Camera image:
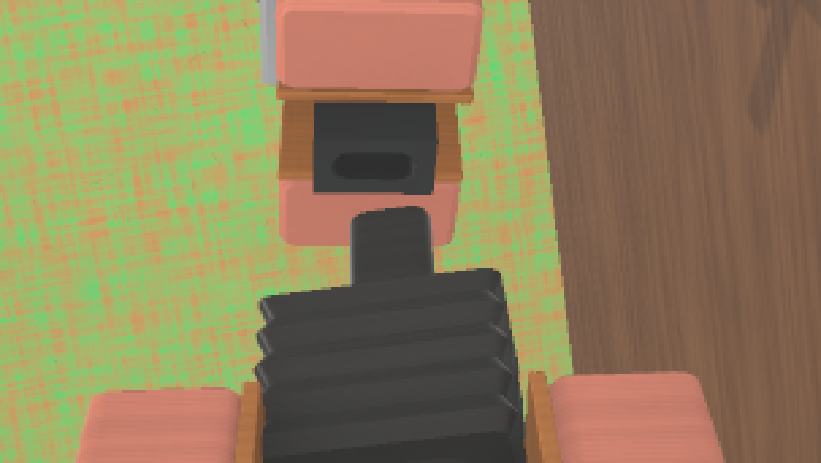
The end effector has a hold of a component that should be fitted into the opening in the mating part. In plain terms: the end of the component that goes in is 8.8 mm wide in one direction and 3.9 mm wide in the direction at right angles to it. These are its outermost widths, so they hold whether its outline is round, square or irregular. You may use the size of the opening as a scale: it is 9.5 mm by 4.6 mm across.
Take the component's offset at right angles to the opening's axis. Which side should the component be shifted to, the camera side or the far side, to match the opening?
The far side, 2 mm.
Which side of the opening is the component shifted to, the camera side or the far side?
The camera side, 2 mm.
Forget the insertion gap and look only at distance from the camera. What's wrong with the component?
Too close to the camera.
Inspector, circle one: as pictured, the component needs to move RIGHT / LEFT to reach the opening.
Left
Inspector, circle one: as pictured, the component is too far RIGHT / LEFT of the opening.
Right
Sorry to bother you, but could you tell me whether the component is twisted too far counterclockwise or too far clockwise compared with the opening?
Counterclockwise
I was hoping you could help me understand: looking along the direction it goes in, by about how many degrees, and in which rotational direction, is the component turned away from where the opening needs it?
13° counterclockwise
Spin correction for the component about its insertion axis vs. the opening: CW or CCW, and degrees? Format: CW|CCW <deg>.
CW 13
